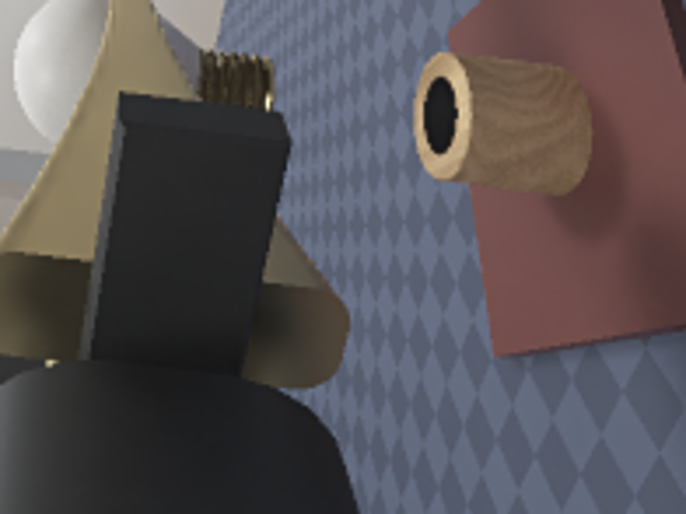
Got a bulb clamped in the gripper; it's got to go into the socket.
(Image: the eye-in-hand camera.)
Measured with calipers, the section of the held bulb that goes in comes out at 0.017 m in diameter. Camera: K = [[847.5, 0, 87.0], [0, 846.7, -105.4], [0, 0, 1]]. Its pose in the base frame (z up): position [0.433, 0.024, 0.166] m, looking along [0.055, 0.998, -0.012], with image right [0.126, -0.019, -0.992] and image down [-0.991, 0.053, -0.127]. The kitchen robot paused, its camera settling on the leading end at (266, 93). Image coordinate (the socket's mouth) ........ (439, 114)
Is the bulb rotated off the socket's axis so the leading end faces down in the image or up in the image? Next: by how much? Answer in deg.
Down, 1°

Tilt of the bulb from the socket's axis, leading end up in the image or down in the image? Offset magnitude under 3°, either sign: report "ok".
ok

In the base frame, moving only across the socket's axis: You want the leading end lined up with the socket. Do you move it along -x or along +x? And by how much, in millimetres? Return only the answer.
-x, 1 mm

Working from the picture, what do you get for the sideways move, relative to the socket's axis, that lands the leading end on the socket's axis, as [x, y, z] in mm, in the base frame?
[-0.6, 3.9, 0.0]

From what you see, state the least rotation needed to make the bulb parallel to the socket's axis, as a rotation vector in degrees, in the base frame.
[1, -1, 0]

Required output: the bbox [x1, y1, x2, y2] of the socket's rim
[423, 75, 457, 154]

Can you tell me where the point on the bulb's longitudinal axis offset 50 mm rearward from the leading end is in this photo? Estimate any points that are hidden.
(48, 61)

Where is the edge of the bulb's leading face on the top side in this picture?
(269, 59)

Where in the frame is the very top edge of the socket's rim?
(441, 75)

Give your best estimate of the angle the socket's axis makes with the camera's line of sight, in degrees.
66°

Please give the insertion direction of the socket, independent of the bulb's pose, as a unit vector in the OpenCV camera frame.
[0.99, 0.13, 0.01]

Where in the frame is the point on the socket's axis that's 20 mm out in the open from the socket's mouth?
(354, 104)

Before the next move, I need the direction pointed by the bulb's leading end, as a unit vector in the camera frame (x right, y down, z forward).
[0.99, 0.14, -0.01]

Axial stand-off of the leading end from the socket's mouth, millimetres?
42 mm

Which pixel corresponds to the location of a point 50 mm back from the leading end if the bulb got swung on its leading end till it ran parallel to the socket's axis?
(47, 65)

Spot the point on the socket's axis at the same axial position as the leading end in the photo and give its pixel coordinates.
(262, 92)

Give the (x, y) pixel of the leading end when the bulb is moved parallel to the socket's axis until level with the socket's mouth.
(447, 115)
